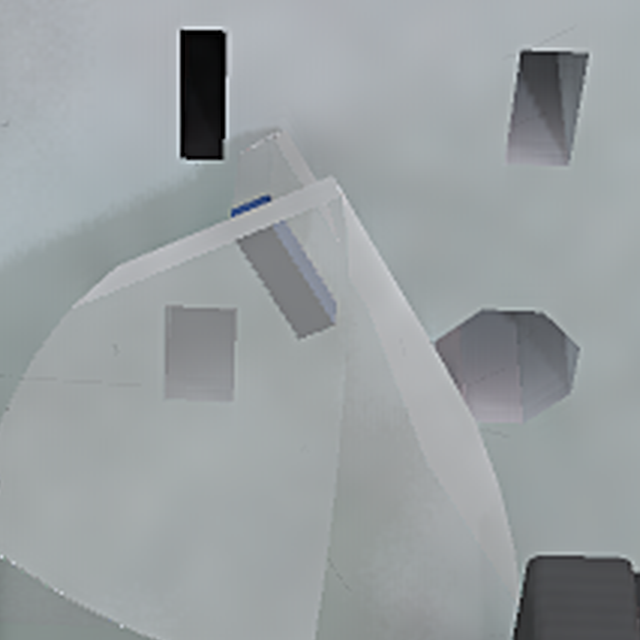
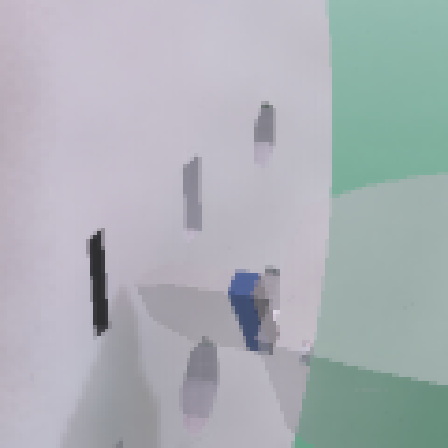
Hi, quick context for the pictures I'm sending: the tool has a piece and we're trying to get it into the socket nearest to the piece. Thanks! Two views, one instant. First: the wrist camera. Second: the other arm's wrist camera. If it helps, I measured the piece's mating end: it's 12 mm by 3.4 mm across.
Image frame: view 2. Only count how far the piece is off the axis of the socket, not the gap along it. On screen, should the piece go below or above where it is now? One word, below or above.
above
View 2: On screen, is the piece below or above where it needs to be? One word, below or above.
below
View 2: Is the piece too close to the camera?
No.
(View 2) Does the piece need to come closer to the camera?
Yes.
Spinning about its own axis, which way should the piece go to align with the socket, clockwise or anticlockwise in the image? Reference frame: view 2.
It should go clockwise.
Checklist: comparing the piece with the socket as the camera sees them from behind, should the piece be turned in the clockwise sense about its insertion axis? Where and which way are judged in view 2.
Yes
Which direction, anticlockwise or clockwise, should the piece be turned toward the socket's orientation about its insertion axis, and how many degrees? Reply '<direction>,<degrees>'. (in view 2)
clockwise,30
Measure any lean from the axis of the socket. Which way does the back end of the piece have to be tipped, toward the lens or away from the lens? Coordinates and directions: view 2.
Away from the lens
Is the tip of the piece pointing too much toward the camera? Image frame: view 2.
No
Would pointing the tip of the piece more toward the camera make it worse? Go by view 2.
No
